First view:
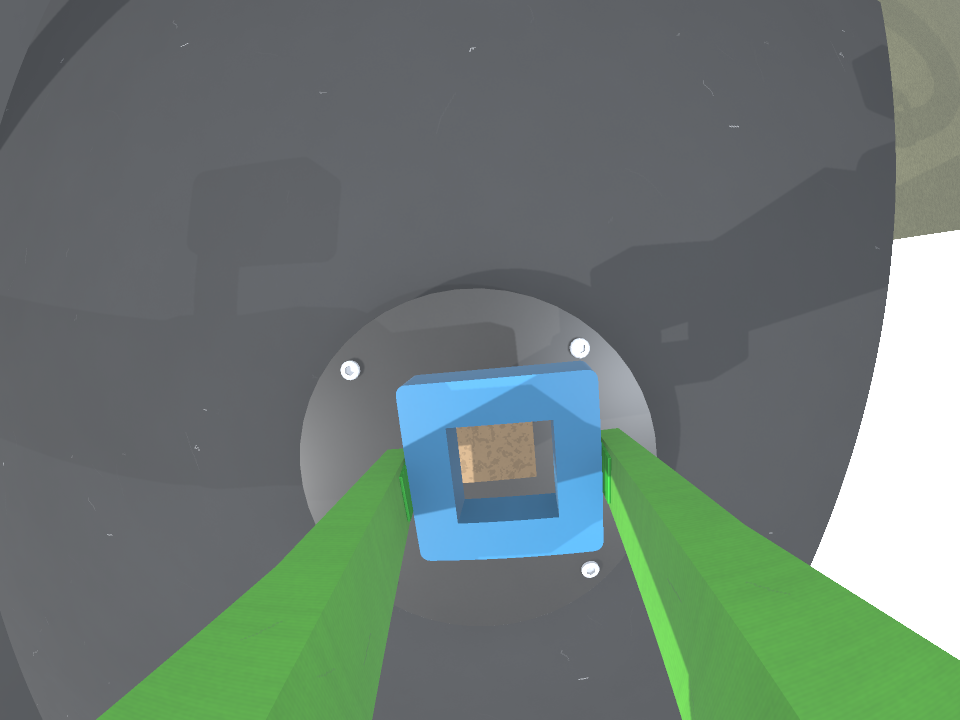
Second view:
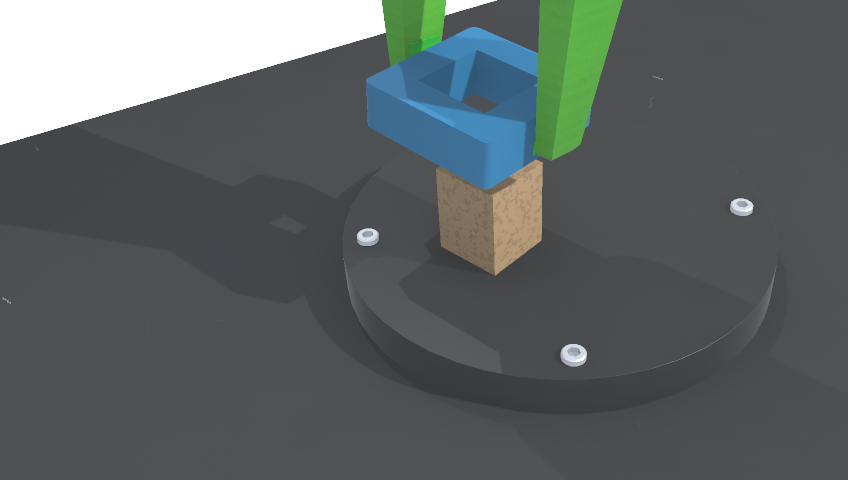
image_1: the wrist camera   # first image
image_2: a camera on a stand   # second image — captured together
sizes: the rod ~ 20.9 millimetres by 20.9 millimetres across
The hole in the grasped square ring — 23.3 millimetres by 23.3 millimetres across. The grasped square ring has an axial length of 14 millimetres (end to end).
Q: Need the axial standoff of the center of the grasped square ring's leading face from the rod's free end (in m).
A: 0.0126 m
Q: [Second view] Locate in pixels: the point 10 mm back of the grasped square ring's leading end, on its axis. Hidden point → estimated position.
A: [479, 92]
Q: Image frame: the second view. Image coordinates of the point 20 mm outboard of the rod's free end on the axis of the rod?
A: [487, 102]
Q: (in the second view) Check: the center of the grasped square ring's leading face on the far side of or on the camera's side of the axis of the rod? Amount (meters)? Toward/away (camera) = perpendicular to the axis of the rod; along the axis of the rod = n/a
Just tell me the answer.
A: Far side, 0.0011 m
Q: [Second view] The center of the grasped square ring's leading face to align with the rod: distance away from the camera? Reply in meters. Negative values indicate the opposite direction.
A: -0.0011
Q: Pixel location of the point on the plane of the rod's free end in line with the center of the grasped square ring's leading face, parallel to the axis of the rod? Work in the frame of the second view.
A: [479, 163]
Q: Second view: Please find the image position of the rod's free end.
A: [489, 165]
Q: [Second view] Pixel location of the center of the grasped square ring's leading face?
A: [478, 124]
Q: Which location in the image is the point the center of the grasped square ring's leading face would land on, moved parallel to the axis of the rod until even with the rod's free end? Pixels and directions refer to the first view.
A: [505, 440]
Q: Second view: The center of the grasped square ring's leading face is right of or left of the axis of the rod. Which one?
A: Left
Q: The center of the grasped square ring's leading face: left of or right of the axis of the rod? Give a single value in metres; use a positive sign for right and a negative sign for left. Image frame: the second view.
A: -0.0025
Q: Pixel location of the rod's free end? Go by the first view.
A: [496, 444]
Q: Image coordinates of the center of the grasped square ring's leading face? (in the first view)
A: [505, 454]
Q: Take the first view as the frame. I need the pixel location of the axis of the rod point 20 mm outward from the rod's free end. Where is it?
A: [496, 467]
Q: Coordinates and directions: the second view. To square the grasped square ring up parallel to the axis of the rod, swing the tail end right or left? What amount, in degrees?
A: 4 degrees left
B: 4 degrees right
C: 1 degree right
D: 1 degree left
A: A
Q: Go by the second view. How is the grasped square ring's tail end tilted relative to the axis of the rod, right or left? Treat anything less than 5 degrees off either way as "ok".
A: ok
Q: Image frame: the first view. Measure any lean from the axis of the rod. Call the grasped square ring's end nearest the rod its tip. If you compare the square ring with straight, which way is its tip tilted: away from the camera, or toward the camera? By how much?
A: Toward the camera, 2 degrees
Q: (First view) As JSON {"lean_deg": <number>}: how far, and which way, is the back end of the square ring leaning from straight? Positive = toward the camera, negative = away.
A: {"lean_deg": -2}
